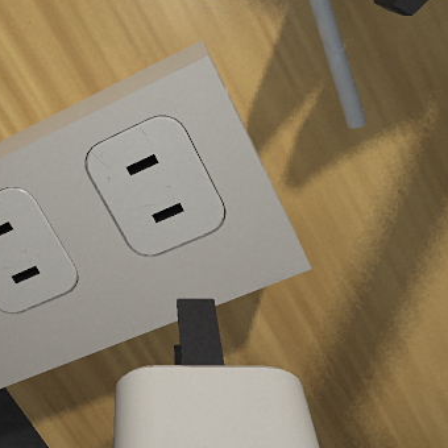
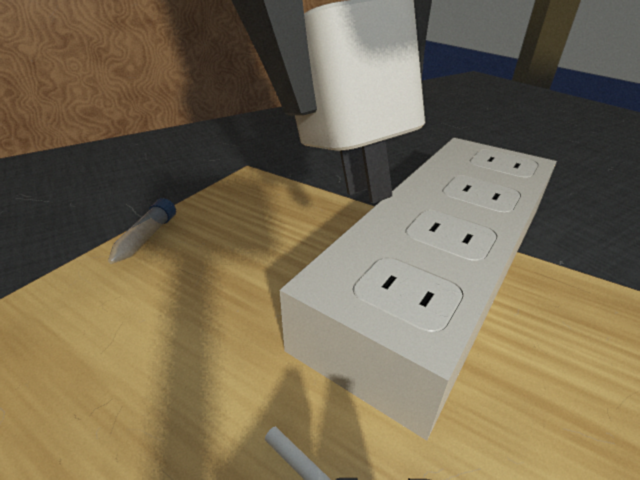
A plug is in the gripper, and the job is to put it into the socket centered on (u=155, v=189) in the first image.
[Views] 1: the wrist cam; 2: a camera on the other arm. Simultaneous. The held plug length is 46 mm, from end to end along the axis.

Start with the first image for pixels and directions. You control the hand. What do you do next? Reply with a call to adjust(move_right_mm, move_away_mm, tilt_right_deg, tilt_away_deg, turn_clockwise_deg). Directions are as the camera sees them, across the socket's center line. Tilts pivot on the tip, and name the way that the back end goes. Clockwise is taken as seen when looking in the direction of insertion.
adjust(-8.4, -13.5, -5, -17, -28)
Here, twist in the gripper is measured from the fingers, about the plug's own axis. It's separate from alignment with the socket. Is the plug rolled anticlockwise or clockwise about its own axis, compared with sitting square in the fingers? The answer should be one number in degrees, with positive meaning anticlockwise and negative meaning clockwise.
0
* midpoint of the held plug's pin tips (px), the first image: (192, 323)
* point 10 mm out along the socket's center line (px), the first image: (152, 207)
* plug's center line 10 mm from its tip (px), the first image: (198, 376)
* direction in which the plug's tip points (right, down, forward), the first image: [0.02, -0.55, 0.84]
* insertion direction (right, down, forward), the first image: [0.10, -0.28, 0.96]
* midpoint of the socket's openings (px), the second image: (407, 290)
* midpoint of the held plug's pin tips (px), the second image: (369, 195)
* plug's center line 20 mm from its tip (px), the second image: (357, 124)
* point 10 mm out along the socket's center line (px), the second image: (412, 265)
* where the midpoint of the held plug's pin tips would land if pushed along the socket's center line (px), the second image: (362, 272)
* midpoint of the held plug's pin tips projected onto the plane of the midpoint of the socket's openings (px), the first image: (190, 245)
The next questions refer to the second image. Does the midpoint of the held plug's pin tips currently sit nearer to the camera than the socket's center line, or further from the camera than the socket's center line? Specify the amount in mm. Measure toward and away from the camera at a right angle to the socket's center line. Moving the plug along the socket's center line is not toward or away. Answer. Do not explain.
further, 5.1 mm
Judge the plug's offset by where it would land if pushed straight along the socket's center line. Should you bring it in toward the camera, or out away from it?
In toward the camera
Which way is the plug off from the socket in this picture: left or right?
left
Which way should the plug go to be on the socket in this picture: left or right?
right
